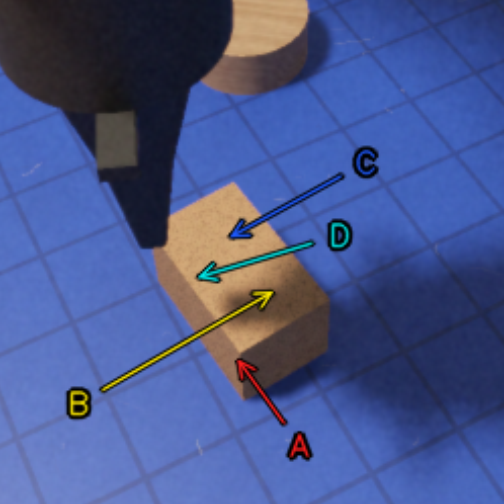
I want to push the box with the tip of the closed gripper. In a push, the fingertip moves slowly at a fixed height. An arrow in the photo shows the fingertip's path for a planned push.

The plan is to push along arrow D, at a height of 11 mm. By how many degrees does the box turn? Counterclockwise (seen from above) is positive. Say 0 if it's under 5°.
46
